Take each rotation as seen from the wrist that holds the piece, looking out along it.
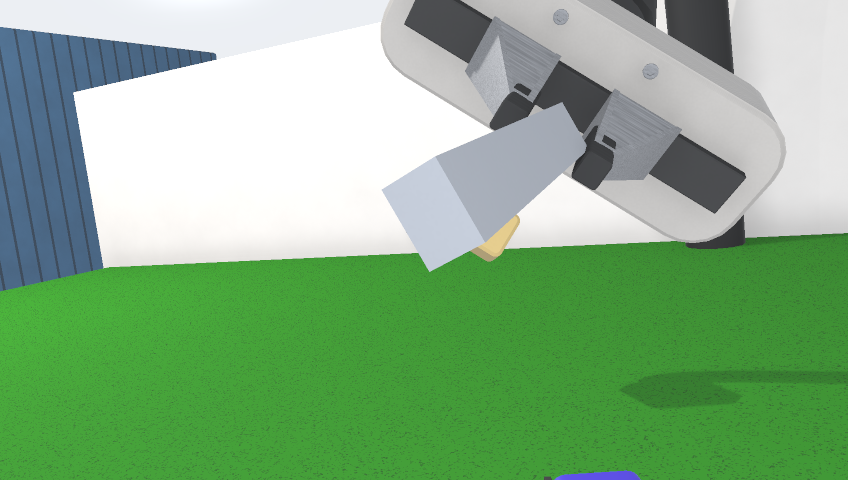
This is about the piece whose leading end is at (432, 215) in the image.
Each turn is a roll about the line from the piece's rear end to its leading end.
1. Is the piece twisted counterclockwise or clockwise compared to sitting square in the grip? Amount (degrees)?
Counterclockwise, 27°
